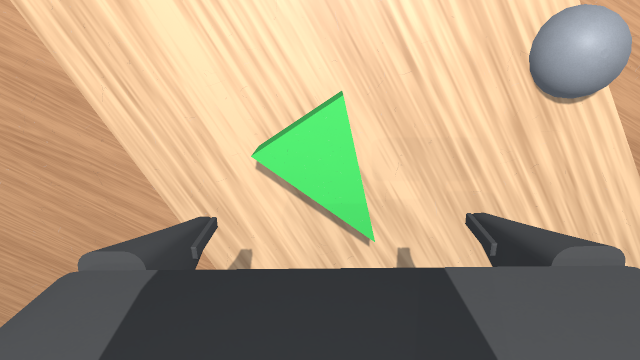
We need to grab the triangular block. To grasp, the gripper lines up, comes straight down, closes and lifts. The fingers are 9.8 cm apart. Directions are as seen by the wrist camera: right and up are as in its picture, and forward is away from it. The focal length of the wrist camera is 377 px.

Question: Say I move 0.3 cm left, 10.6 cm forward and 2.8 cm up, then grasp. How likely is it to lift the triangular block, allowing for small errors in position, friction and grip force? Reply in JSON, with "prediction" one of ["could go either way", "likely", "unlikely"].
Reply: {"prediction": "likely"}
